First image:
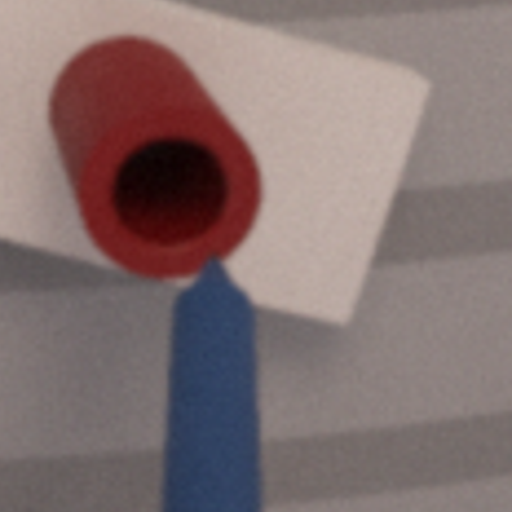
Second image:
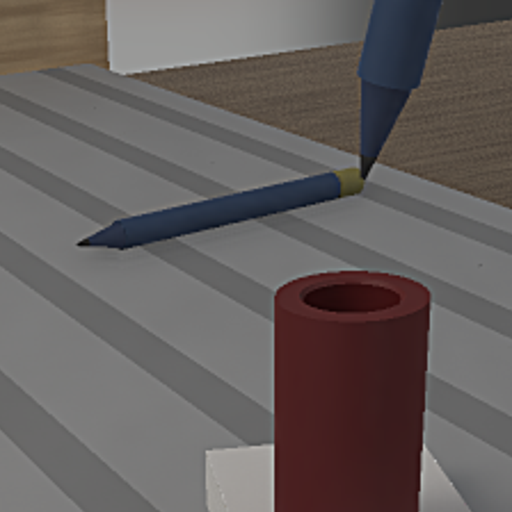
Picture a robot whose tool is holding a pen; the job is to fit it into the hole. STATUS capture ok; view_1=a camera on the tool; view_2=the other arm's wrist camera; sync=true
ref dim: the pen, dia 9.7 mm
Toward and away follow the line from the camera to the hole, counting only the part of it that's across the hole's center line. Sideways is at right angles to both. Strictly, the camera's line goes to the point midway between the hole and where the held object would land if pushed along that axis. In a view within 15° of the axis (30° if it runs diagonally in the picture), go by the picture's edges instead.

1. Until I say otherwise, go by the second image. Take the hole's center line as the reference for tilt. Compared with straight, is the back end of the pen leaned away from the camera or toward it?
Toward the camera
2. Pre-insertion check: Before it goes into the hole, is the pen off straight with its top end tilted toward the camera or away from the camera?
Its top end is tilted 4° toward the camera.
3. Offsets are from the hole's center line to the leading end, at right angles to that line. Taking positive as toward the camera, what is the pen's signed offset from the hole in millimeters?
-4 mm
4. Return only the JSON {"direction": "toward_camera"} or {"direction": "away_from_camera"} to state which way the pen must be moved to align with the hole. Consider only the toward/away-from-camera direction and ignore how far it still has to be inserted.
{"direction": "toward_camera"}
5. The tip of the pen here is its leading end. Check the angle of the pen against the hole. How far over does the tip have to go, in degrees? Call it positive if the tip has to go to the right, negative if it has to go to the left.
+12°
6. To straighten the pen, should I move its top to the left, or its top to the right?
Top to the left
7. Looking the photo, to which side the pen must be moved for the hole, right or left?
Left
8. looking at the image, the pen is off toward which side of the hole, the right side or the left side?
the right side
